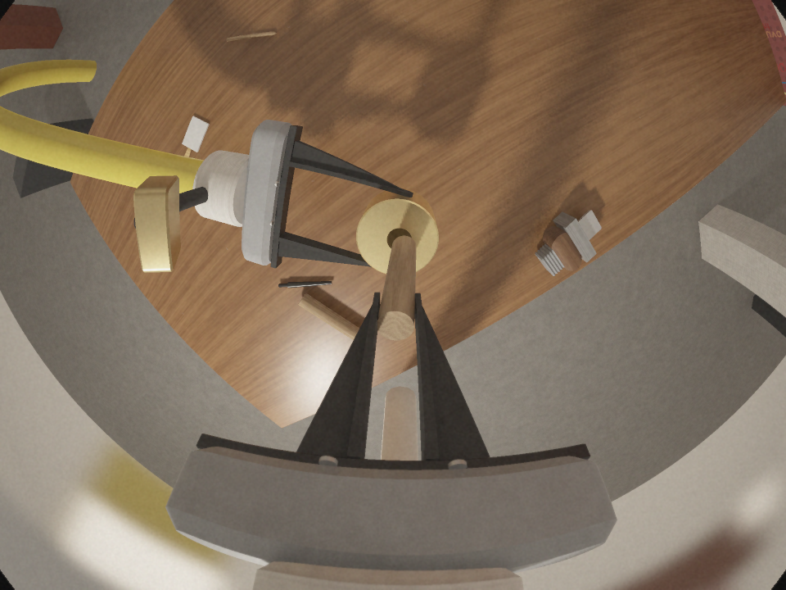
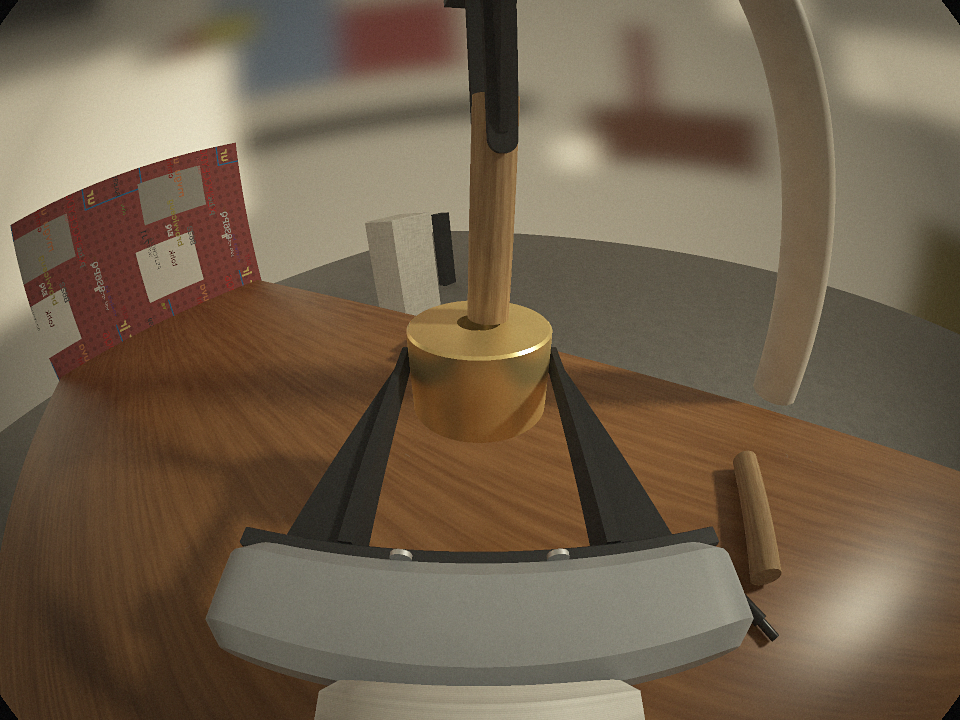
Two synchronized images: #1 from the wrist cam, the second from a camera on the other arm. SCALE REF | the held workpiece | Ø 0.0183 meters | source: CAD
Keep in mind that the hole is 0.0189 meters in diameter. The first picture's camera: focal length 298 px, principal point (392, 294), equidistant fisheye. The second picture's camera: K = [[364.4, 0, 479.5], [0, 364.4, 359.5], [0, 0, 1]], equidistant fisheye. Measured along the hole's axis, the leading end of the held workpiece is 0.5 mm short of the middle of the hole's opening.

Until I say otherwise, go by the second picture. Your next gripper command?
Shift the held workpiece 0.41 cm to the left and 0.51 cm toward the viewer. Then guide it straight in.
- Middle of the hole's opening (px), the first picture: (399, 240)
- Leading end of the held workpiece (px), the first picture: (404, 246)
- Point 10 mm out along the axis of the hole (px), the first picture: (398, 245)
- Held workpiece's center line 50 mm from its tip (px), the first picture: (400, 280)
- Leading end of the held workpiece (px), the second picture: (488, 316)
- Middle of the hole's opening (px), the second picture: (478, 321)
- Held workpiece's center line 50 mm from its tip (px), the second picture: (492, 202)
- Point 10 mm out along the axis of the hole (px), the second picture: (478, 300)
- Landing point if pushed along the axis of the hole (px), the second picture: (488, 317)
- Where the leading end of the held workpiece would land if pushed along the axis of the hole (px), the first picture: (404, 246)
